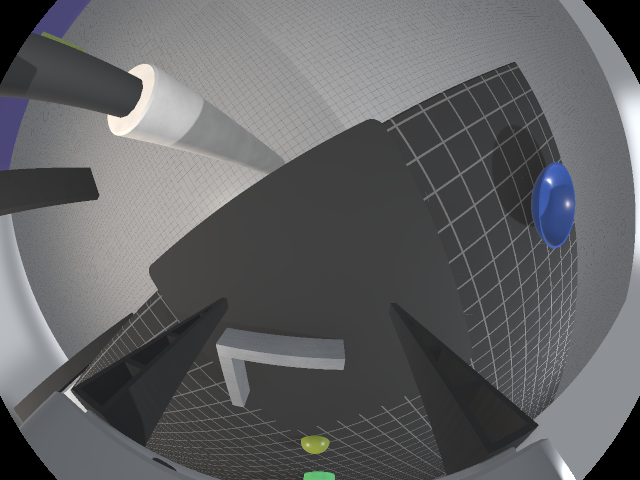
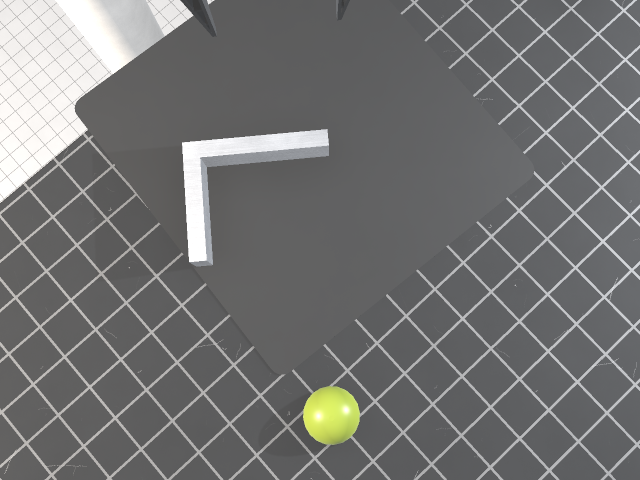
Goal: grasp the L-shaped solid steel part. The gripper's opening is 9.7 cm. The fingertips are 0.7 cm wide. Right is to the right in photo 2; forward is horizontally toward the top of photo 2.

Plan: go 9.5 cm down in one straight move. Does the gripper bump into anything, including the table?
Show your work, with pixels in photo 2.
Path of the gripper's tip: (276, 24) to (284, 73)
Height above the table: 7.2 cm to -2.2 cm
After 7.2 cm, a finger hits the table at (337, 52).
Answer: Yes
